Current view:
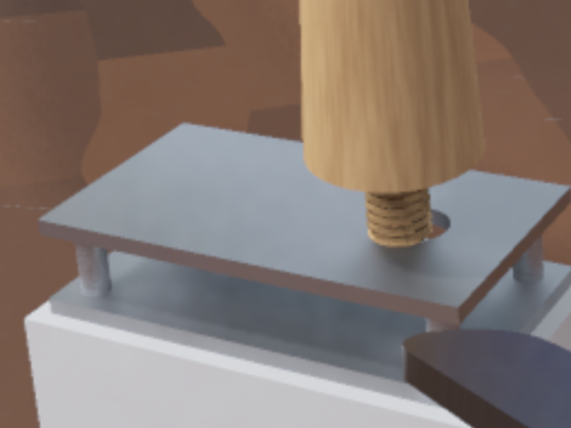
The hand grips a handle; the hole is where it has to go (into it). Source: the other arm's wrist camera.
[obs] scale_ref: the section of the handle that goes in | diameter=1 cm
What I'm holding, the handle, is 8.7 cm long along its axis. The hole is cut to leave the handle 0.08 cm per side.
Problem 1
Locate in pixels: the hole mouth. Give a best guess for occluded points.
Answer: [413, 224]

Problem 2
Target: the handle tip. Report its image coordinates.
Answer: [399, 231]

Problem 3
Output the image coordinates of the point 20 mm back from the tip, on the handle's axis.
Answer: [391, 112]

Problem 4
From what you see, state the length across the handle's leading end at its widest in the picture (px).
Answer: 63

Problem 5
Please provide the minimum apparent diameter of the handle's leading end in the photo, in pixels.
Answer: 32

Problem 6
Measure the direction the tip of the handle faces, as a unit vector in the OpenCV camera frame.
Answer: [0.07, 0.94, 0.34]

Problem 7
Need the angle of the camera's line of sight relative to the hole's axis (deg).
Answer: 63

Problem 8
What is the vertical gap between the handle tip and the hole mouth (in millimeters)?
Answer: 0.4

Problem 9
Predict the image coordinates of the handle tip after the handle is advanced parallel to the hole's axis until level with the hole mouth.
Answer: [400, 234]

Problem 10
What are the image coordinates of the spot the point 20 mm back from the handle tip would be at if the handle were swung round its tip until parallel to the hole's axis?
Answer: [390, 109]

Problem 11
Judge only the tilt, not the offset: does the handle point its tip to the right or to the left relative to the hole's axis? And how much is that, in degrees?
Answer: 0°

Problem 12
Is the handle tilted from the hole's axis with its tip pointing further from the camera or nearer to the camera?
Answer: Further

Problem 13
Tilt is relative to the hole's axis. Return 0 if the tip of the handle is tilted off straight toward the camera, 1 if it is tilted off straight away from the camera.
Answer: 1

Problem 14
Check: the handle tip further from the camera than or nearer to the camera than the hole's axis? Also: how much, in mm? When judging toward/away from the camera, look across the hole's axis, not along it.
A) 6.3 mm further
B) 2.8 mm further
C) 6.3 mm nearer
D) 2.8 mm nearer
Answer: D

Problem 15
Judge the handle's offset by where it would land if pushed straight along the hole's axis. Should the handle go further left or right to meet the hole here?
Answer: right

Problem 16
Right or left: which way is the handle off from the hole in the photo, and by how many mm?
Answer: Left, 2.1 mm
